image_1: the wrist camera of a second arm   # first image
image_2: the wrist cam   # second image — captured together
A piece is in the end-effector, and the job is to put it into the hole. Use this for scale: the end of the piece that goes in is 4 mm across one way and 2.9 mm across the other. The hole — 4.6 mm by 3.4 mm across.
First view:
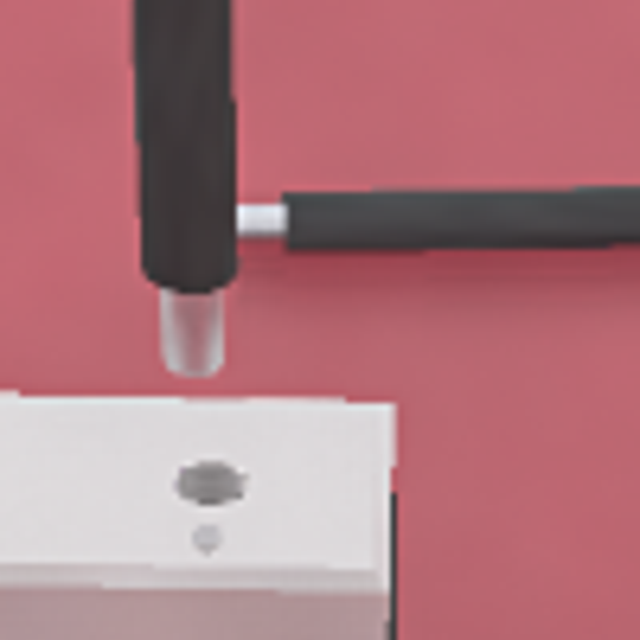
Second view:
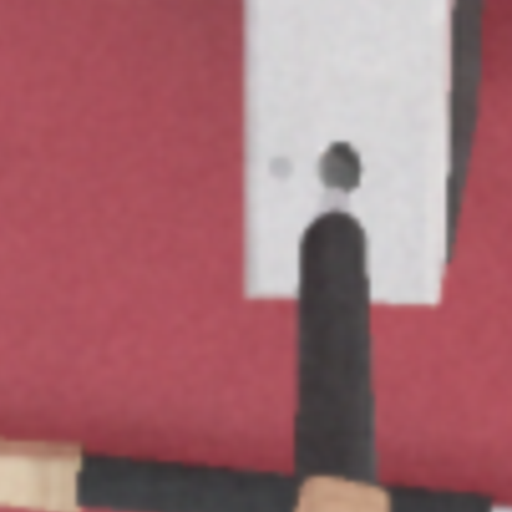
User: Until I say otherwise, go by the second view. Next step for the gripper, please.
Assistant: Swing the piece's tail end 6° to the left and 2° away from the viewer, pivoting on its leading end. Roll it 13° anticlockwise, as seen from its tail end. Move the piece 1.1 mm away from the viewer. Then slide it straight in.
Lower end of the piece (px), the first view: (192, 363)
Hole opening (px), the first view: (210, 482)
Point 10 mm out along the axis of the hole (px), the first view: (207, 381)
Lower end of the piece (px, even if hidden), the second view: (332, 209)
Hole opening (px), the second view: (340, 169)
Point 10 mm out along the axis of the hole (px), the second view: (325, 215)
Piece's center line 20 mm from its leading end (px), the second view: (333, 315)
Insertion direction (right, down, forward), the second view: [0.07, -0.41, 0.91]
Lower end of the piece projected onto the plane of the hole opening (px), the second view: (347, 159)
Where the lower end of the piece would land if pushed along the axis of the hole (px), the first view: (196, 474)
